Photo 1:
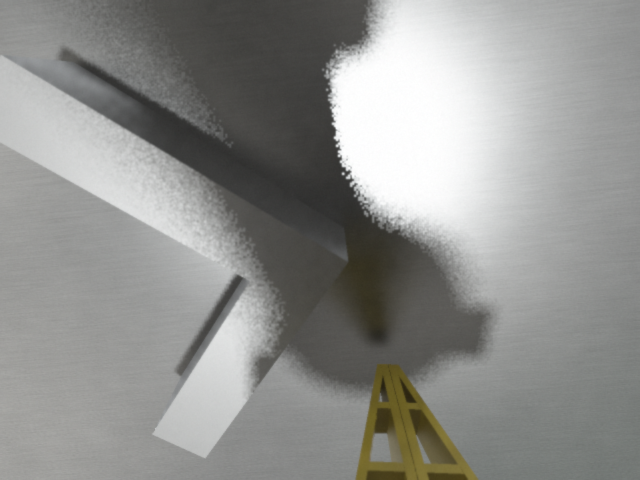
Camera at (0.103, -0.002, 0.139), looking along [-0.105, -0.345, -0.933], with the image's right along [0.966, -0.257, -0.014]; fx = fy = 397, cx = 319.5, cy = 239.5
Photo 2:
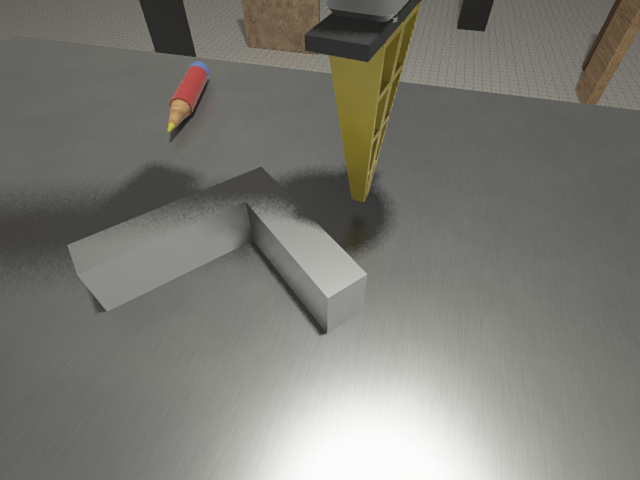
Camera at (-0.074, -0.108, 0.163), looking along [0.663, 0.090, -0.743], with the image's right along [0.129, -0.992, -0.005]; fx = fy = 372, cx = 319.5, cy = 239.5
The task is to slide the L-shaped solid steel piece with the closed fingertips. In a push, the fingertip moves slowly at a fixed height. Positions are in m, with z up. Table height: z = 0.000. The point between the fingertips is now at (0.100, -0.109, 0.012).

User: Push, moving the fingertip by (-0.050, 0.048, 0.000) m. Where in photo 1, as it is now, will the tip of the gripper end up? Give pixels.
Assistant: (226, 295)

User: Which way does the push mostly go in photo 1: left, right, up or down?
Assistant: left

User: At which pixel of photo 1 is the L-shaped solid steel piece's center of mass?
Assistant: (210, 261)

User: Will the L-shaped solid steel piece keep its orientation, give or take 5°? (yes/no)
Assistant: no
